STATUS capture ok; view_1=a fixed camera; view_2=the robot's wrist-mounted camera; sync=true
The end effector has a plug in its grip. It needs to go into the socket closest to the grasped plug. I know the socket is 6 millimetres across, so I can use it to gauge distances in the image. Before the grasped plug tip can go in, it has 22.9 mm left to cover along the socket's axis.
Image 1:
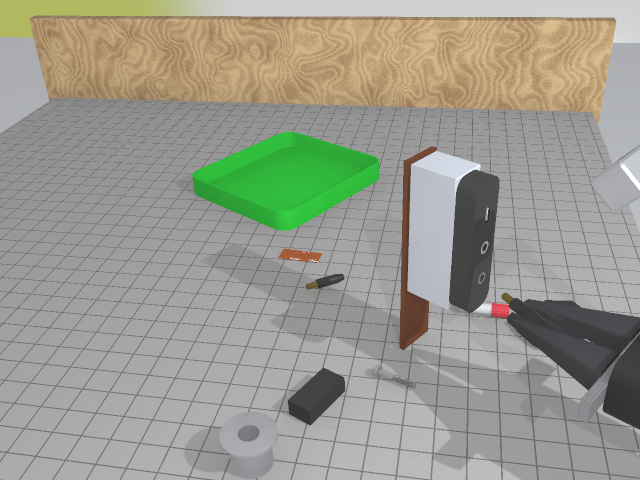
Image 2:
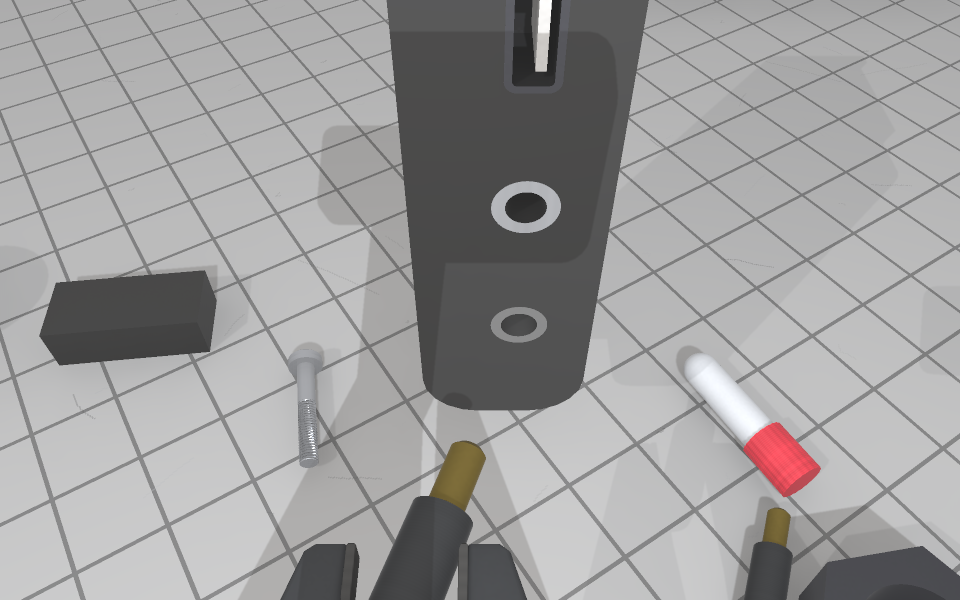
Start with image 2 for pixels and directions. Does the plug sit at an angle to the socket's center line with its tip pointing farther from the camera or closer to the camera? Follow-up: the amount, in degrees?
farther, 1 degree

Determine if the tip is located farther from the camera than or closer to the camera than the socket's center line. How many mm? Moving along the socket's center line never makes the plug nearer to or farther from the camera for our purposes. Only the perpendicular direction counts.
farther, 0.1 mm
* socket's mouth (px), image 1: (481, 278)
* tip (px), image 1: (503, 295)
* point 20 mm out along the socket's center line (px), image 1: (506, 288)
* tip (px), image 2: (470, 448)
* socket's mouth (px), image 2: (518, 325)
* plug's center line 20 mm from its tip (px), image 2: (417, 574)
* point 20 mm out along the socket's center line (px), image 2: (523, 430)
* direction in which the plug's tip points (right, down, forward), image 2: [0.34, -0.71, 0.62]
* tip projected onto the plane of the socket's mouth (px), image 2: (471, 326)
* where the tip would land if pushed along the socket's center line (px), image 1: (475, 283)
